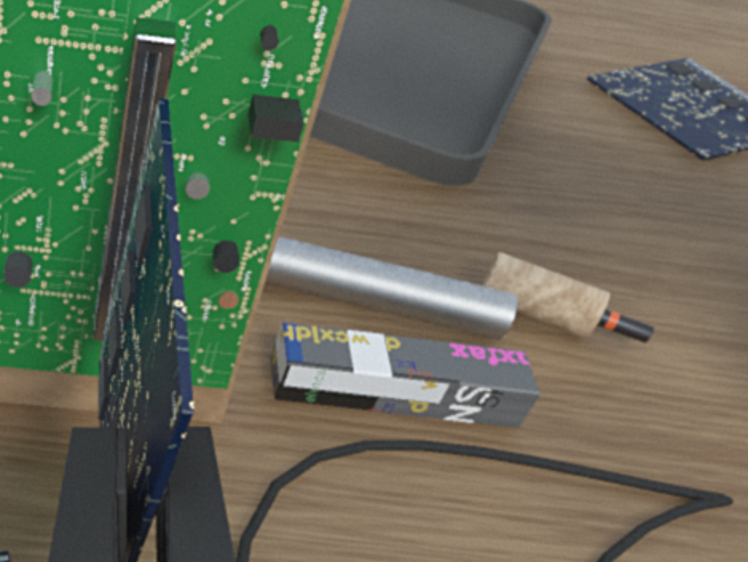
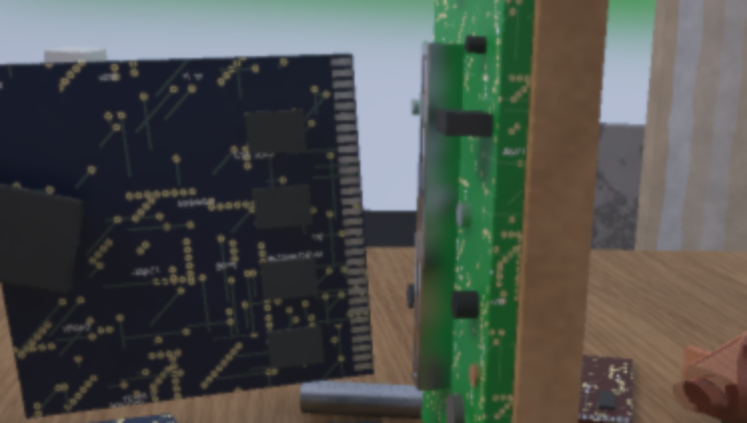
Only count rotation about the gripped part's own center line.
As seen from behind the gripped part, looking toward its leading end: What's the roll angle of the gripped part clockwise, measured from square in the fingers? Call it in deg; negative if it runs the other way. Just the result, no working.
11
